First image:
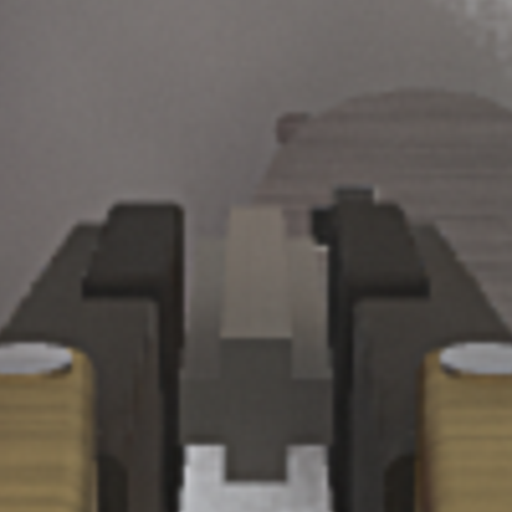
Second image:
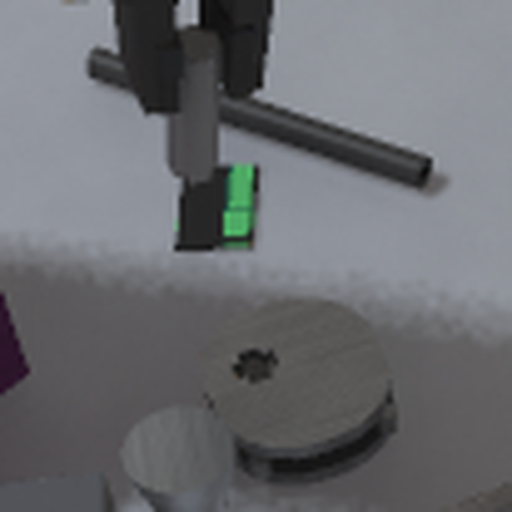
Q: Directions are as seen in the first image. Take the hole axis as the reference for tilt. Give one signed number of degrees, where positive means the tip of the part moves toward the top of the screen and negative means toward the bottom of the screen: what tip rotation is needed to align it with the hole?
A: -9
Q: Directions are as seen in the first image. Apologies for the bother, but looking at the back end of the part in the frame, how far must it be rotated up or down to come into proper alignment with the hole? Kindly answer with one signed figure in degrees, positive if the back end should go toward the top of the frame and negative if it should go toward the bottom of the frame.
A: +9°
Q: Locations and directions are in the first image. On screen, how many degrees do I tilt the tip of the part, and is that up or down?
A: 9°, down
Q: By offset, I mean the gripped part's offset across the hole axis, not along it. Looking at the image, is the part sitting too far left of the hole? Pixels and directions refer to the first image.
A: Yes
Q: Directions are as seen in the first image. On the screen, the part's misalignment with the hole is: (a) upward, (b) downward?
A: (a) upward
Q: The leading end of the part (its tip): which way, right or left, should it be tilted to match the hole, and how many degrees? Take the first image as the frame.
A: Right, 7°
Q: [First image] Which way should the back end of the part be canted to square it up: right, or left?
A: It should be canted left.
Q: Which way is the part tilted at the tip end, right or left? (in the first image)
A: Left
